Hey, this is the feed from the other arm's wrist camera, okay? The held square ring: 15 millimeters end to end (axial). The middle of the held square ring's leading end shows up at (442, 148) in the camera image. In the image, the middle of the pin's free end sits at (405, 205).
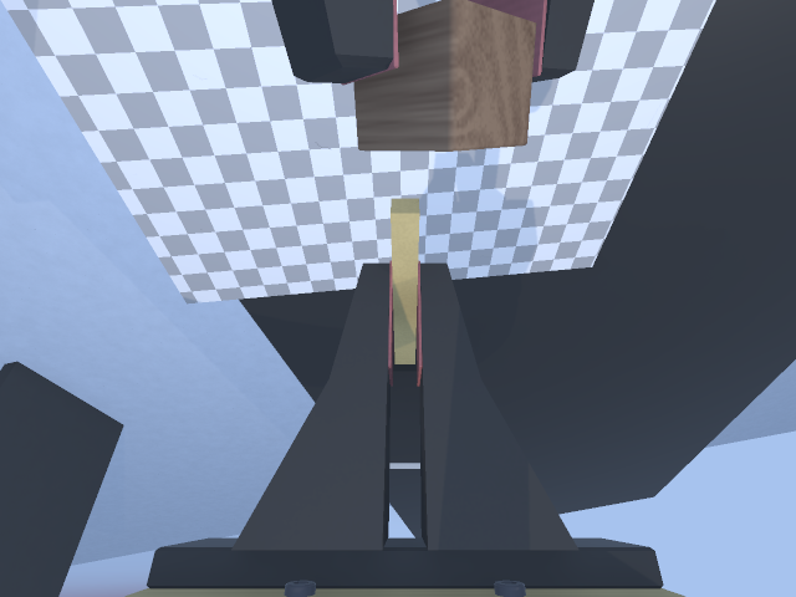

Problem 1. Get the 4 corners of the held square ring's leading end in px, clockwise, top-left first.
(355, 150), (435, 145), (529, 145), (452, 151)
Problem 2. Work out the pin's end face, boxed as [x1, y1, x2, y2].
[390, 198, 419, 213]
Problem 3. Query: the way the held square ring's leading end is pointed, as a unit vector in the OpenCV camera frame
[0.03, 0.93, 0.36]
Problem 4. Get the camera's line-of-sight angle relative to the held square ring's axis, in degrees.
88.1°
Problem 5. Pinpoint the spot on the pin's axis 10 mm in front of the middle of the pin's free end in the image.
(405, 163)
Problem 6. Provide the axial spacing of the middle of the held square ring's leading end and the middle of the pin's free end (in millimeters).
21.8 mm
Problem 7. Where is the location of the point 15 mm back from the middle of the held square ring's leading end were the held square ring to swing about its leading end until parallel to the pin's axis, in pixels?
(450, 30)
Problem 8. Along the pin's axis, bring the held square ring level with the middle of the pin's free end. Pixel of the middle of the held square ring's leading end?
(434, 261)
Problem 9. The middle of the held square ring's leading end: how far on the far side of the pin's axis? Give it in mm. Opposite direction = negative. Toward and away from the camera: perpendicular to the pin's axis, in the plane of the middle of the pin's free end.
-19.8
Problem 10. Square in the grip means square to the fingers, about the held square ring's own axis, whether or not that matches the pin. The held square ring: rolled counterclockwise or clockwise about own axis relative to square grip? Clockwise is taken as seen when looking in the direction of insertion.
counterclockwise
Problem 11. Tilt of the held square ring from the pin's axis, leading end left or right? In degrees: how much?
right, 2.5°
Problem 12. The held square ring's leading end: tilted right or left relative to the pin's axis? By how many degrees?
right, 2.5°
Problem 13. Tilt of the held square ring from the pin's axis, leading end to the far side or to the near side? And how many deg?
near side, 21.6°
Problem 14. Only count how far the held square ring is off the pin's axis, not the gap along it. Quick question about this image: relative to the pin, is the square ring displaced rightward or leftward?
It's displaced rightward.
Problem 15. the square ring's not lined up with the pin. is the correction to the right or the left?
to the left
